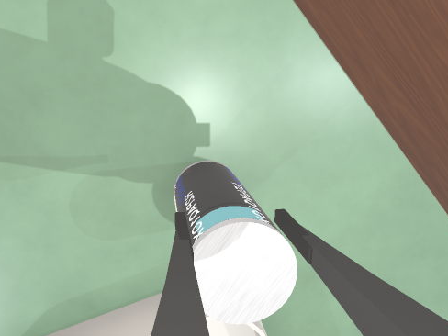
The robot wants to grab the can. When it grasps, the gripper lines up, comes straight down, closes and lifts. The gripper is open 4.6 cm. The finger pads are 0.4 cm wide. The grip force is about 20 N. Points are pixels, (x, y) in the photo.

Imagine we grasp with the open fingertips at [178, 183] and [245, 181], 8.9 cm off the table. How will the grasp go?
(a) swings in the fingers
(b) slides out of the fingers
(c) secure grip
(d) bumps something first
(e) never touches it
e
